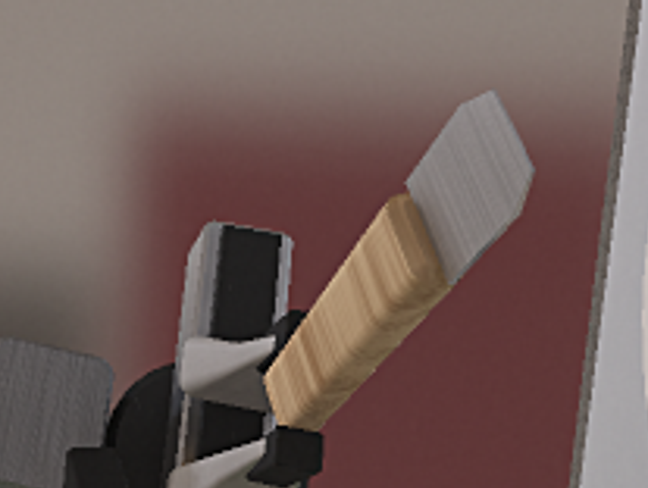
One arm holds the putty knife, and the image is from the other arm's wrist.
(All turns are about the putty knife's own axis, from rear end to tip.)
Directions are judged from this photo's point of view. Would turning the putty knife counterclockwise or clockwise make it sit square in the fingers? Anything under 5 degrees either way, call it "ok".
Clockwise
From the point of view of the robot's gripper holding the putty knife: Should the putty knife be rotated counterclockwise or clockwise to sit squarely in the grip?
Counterclockwise
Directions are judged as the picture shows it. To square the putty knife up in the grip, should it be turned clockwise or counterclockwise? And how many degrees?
20.6 degrees clockwise
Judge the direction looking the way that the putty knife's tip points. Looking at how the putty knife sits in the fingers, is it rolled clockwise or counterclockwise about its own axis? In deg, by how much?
20.6 degrees clockwise
